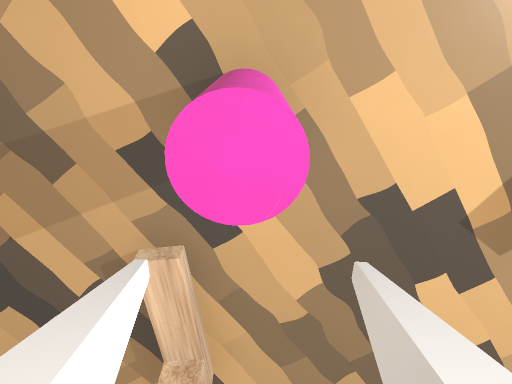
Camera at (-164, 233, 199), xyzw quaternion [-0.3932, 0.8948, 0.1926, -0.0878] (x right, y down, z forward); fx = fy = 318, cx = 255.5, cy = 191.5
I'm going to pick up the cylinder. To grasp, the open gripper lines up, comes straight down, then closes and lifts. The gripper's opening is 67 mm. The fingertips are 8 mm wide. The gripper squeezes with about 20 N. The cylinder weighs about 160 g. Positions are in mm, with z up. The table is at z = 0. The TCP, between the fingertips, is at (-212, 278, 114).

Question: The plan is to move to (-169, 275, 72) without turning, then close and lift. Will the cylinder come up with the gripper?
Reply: No.

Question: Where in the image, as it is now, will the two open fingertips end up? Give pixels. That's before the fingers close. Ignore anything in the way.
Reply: (102, 135) and (268, 137)

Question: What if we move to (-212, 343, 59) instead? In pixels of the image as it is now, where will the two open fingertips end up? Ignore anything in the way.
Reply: (102, 269) and (226, 270)

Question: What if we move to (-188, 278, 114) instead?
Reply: (86, 220) and (307, 223)
